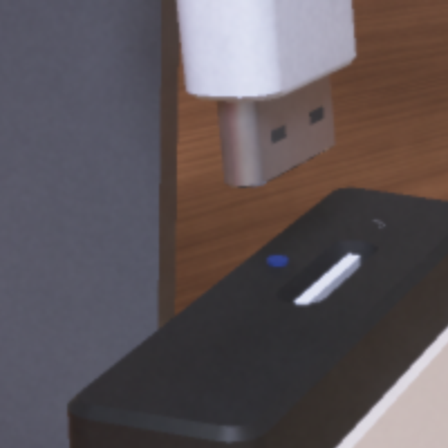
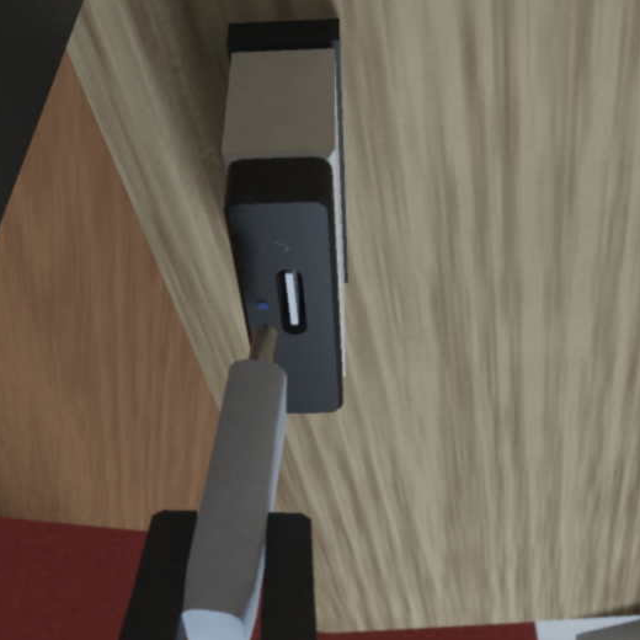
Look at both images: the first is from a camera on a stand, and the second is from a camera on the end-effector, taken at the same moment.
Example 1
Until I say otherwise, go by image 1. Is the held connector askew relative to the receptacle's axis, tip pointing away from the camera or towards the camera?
Towards
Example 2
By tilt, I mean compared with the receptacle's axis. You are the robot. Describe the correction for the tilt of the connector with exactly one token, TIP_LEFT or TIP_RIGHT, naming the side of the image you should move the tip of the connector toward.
TIP_LEFT
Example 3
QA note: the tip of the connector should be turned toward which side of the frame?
Left
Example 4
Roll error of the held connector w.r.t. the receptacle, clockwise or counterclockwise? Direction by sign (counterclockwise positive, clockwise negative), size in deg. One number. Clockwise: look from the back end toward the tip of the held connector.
-4
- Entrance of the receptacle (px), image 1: [328, 270]
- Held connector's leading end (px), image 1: [282, 164]
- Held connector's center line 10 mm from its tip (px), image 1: [272, 57]
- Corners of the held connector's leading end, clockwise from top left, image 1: [217, 186], [304, 141], [342, 143], [257, 189]
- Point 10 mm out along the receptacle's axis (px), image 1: [328, 169]
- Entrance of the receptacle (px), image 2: [291, 303]
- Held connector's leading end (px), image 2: [266, 355]
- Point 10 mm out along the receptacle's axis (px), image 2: [290, 350]
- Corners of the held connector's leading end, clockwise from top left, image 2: [253, 322], [277, 325], [278, 386], [256, 383]
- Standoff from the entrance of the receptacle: 0.0103 m
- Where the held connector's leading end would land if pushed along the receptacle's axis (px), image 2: [268, 308]
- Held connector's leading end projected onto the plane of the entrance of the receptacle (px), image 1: [282, 268]
